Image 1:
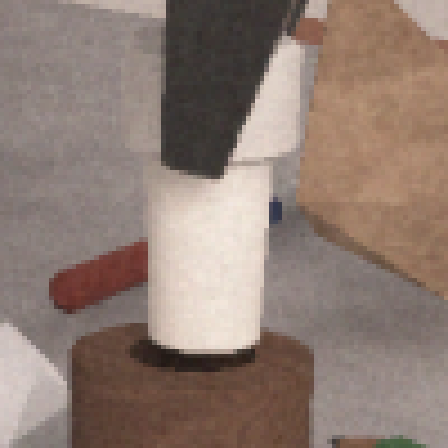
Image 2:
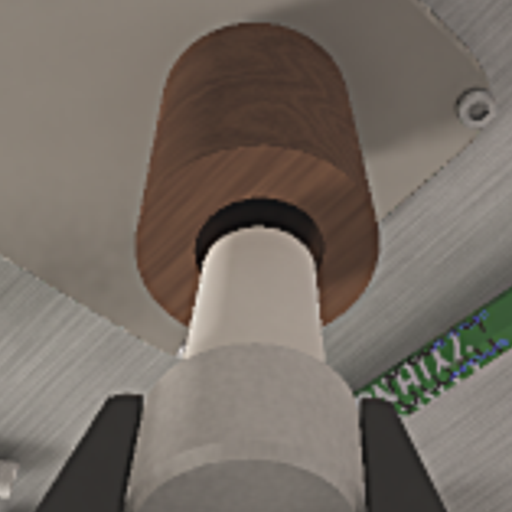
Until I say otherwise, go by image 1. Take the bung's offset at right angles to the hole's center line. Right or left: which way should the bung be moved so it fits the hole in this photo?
left
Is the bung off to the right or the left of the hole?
It's off to the right.
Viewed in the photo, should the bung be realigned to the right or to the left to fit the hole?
Left
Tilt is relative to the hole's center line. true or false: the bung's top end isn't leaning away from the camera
true
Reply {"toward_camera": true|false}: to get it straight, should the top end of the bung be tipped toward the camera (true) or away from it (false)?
{"toward_camera": false}
